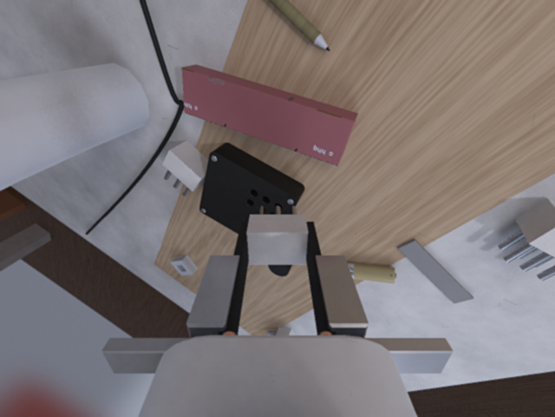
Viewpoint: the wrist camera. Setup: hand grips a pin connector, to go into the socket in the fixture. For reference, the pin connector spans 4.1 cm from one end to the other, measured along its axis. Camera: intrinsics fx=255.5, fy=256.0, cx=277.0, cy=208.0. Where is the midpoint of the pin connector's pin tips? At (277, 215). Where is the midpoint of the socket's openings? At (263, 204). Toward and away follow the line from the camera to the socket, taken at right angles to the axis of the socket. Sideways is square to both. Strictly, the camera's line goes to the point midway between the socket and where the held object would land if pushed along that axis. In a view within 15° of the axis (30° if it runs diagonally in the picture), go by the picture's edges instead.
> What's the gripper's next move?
Tilt the pin connector's tail end 15 degrees left and 17 degrees away from the camera, pivoting on its leading end. Turn it 22 degrees clockwise, as seen from its tail end. Shift the pin connector 14.3 mm left and 18.8 mm away from the camera. Then guide it straight in.
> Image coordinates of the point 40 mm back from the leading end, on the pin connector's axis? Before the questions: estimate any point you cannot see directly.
(277, 248)
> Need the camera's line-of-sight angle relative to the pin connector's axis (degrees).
31 degrees
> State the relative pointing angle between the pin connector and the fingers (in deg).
0 degrees
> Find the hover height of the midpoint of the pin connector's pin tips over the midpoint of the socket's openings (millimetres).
20.8 mm
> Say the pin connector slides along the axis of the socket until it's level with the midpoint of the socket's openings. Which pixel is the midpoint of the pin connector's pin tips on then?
(286, 201)
